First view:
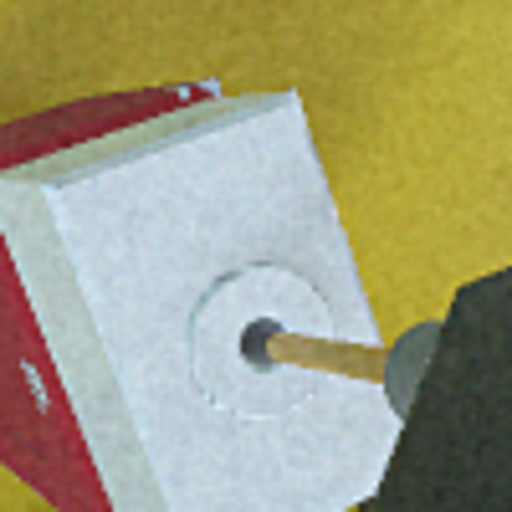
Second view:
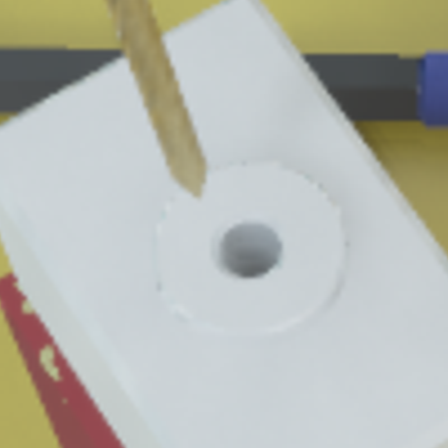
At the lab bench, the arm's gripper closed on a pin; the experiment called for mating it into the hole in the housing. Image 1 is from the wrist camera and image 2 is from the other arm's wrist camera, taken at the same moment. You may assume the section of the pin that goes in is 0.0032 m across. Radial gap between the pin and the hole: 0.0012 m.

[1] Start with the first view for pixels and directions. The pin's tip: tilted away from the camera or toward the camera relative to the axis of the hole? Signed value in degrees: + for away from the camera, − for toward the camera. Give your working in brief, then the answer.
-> If it were straight, the pin would be seen about 23° from end-on
It's seen about 19° from end-on
Its back end leans 23 - 19 = 4° toward the camera, so its tip points away from the camera
Final answer: 4

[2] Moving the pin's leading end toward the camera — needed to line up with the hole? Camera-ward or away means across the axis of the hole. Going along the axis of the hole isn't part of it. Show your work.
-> The first view: tip at (267, 344), hole at (266, 342)
The second view: tip at (199, 198), hole at (249, 245)
Let g be the gap along the axis, d the offset away from the first view's camera, and s the offset downward in the first view
s ≈ 0.2 mm
In the first view it looks 0.2 mm out along the axis: 0.39 g + 0.92 d = 0.2
In the second view it looks 4.9 mm out along the axis: 0.46 g - 0.29 d - 0.84 s = 4.9
Solving: g = 8.8 mm, d = -3.5 mm
Final answer: no
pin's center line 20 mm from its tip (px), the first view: (336, 357)
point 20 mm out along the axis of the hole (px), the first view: (340, 364)
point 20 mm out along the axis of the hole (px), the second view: (224, 135)
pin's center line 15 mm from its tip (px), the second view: (165, 105)
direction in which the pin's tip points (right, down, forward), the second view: [0.08, 0.43, 0.90]
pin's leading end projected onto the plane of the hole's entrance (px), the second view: (210, 244)
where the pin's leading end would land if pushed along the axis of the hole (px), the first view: (238, 336)
